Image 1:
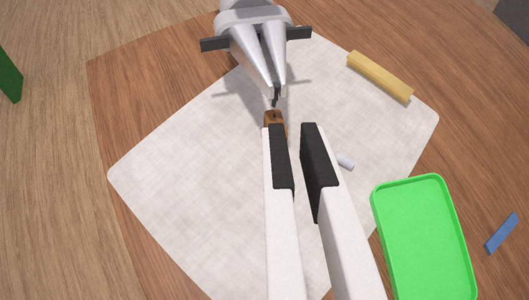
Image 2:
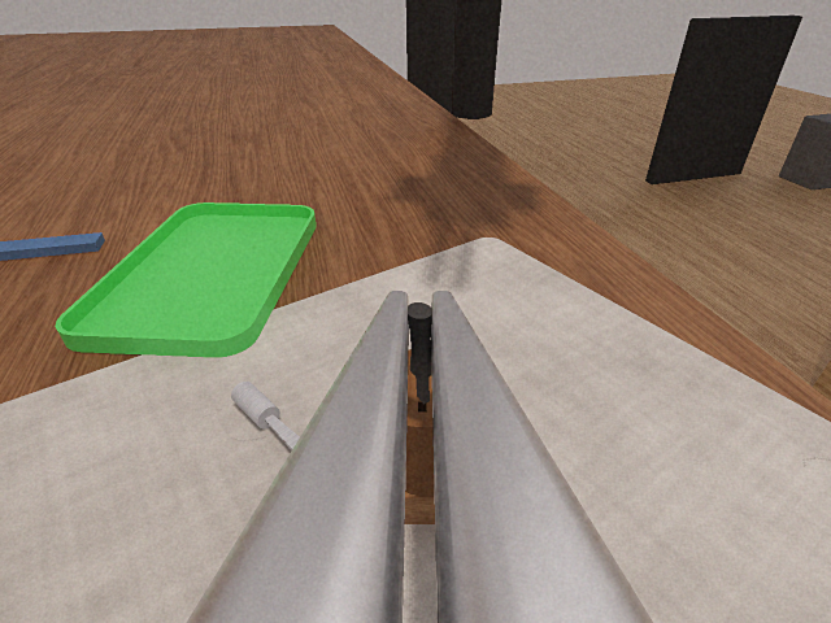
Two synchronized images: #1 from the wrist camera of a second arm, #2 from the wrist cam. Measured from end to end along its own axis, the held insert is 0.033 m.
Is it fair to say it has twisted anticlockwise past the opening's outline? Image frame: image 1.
Yes

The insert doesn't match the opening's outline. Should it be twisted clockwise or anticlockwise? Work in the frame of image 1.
clockwise

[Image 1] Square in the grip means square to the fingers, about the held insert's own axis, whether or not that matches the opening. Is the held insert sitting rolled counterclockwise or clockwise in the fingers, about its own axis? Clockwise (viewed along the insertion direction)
counterclockwise

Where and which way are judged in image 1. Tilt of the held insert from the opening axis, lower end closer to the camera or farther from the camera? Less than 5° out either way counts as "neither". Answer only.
neither

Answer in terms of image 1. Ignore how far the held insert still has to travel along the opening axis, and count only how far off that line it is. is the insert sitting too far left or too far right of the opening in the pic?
too far left

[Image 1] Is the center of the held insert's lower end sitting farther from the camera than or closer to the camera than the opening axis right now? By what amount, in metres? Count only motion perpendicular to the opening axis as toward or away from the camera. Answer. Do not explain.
farther, 0.0050 m

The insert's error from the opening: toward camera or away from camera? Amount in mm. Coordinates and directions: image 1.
Away from camera, 5.0 mm.

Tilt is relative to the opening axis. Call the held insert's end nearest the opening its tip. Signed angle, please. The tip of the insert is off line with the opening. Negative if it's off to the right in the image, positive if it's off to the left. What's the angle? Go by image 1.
2°

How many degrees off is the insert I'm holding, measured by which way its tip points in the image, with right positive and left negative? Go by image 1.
-2°
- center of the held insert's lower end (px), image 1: (273, 106)
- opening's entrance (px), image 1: (274, 115)
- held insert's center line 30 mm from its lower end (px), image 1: (276, 87)
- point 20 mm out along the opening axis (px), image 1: (275, 103)
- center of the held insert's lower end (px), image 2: (423, 398)
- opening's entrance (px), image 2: (422, 406)
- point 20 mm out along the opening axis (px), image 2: (422, 360)
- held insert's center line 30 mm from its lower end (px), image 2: (419, 320)
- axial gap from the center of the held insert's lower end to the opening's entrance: 0.0090 m
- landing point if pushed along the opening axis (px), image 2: (423, 419)
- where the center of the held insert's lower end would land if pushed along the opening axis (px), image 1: (273, 111)
